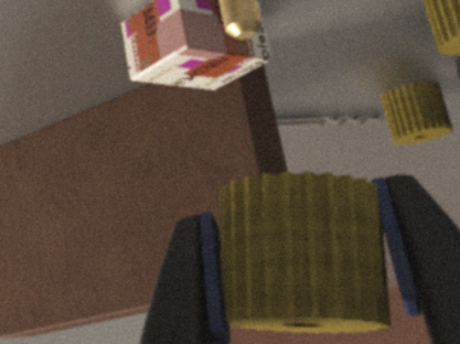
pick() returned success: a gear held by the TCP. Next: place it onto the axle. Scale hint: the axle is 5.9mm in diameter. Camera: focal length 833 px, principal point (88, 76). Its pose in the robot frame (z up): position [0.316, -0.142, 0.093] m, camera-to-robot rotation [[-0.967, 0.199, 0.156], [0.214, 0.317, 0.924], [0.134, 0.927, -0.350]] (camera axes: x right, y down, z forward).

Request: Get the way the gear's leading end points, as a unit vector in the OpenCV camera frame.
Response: [0.05, -0.93, 0.37]
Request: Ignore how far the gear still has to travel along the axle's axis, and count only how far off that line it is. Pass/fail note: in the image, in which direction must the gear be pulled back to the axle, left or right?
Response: Left
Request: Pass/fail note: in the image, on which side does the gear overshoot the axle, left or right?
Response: Right
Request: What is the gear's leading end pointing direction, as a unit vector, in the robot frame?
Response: [-0.17, 0.05, -0.98]
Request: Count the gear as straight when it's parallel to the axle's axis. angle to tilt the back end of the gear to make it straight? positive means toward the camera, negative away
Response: -4°
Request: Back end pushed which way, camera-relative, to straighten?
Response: Away from the camera.
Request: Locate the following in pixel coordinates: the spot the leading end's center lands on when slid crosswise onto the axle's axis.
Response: (280, 195)
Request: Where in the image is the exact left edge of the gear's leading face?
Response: (228, 192)
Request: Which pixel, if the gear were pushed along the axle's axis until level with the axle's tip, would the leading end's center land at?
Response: (261, 29)
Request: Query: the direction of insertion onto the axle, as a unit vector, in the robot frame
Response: [0.00, 0.00, -1.00]
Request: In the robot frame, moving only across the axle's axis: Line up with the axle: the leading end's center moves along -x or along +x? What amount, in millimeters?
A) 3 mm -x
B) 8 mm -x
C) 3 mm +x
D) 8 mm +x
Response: C
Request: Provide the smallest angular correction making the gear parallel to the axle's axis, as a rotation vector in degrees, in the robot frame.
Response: [-3, -10, 0]
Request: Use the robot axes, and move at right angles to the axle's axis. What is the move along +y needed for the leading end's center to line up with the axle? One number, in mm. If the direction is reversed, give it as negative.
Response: 1
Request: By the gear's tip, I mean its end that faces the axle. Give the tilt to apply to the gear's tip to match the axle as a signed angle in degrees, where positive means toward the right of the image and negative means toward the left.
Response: -10°
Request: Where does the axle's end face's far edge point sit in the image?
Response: (246, 38)
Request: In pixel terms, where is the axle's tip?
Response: (245, 35)
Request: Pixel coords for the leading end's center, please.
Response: (298, 191)
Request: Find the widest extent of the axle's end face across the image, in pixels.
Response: 20 px
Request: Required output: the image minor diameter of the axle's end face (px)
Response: 7 px
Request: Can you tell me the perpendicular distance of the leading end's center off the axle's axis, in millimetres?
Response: 3 mm
